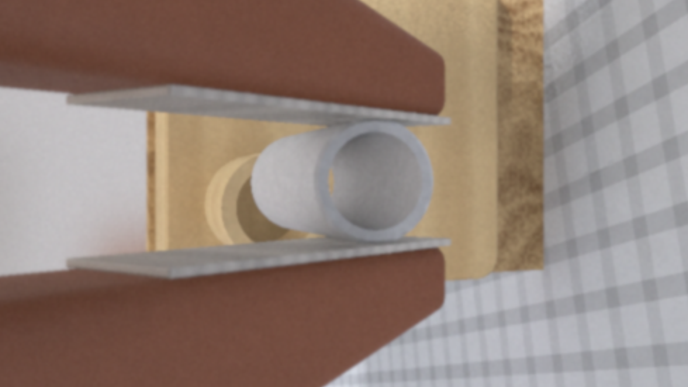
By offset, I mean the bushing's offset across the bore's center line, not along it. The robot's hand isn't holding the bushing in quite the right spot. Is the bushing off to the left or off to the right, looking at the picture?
It's off to the left.
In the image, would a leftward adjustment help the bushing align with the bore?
No
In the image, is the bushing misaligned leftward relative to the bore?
Yes
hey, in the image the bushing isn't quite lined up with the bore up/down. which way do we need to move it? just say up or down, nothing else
down
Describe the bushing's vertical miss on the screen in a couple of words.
Too far up
